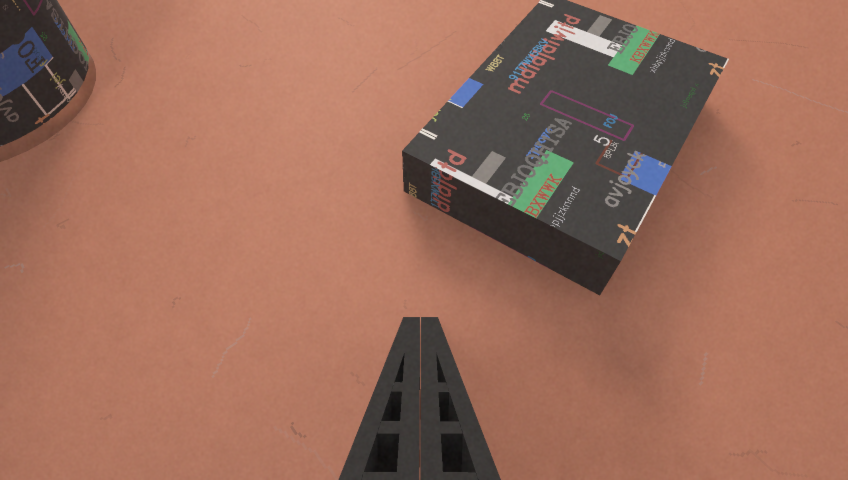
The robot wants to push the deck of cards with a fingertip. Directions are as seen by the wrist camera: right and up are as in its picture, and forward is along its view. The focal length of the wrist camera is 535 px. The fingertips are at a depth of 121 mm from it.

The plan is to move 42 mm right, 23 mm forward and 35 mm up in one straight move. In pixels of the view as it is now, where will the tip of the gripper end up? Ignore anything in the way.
(577, 189)

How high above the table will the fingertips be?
8 mm

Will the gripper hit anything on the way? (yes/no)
yes

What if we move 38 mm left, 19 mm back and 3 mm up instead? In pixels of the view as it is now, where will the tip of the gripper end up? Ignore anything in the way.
(222, 337)

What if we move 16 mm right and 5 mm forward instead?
(489, 330)

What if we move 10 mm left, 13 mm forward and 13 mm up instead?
(381, 271)

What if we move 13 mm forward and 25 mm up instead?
(420, 224)

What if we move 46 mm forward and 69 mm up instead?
(421, 87)
